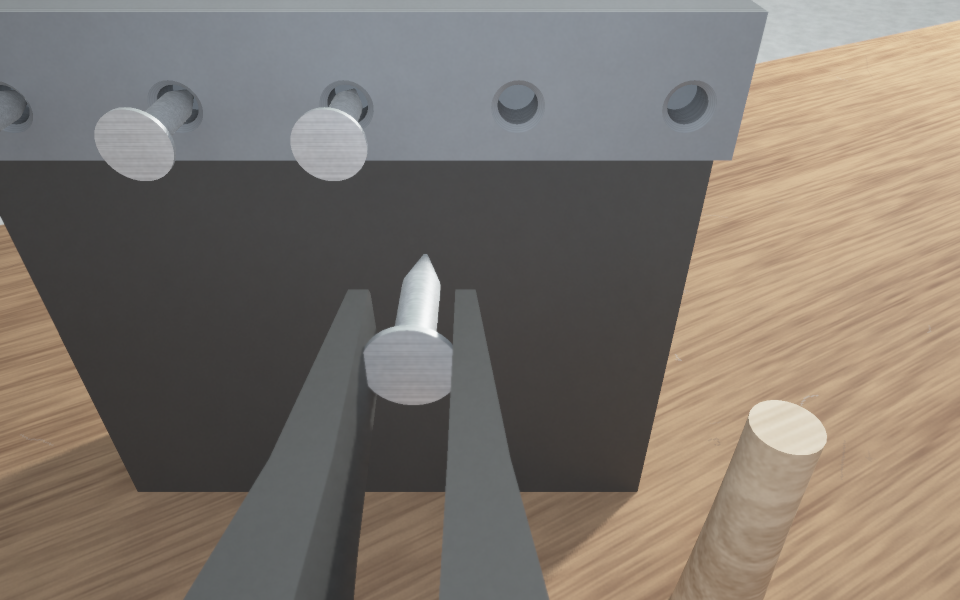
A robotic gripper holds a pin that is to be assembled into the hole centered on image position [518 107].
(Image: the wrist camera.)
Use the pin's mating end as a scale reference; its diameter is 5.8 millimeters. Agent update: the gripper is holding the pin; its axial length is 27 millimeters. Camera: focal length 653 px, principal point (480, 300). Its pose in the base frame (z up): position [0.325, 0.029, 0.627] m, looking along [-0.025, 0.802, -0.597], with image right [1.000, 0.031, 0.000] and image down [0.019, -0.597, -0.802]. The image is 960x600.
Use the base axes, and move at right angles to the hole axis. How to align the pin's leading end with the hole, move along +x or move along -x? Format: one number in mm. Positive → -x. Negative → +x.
-16.0
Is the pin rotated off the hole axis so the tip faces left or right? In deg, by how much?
0°
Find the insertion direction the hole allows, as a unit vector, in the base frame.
[-0.03, 1.00, 0.00]
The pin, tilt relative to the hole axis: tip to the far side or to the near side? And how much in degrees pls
far side, 1°
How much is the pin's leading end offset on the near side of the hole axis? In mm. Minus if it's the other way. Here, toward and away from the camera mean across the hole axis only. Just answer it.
-13.1
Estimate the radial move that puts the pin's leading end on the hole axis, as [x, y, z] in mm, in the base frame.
[16.0, 0.5, 12.8]
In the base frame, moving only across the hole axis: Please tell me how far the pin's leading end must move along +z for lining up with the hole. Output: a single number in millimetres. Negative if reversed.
12.8
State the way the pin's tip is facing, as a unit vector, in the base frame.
[-0.03, 1.00, -0.02]
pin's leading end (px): (425, 256)
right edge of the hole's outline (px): (538, 107)
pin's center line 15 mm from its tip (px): (418, 311)
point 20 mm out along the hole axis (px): (523, 150)
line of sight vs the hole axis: 20°
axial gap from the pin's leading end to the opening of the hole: 32.1 mm
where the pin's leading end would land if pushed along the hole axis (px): (436, 169)
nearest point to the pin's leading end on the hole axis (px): (528, 184)
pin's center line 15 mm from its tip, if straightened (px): (418, 312)
